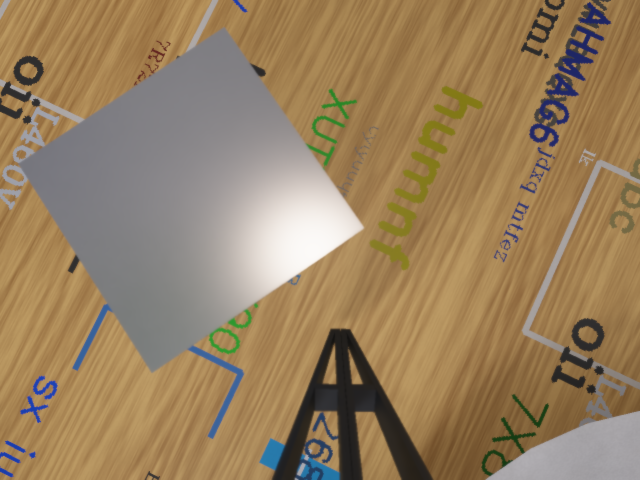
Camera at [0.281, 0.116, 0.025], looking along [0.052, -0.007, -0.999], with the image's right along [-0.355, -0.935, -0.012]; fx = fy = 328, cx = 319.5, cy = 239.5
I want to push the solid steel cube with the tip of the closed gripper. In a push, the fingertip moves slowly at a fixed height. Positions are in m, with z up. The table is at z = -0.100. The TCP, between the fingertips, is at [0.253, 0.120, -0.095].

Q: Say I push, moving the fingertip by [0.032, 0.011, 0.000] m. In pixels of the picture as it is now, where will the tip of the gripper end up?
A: [280, 259]

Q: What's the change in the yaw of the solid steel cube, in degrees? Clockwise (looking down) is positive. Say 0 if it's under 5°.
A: 0
